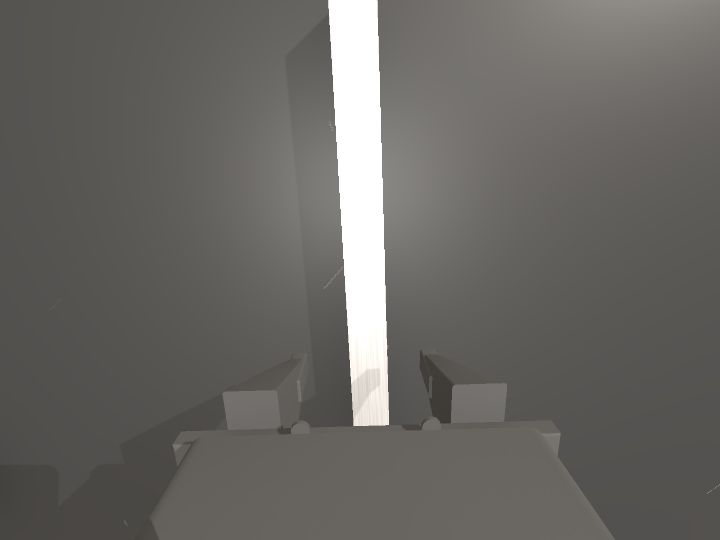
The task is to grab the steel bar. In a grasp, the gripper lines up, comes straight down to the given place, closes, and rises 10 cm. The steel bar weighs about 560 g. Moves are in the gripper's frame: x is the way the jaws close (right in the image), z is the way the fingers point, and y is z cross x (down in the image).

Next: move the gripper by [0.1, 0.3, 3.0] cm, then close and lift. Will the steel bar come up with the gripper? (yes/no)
yes

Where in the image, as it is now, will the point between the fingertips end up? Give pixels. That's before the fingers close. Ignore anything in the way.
[365, 333]

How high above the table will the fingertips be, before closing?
0.8 cm
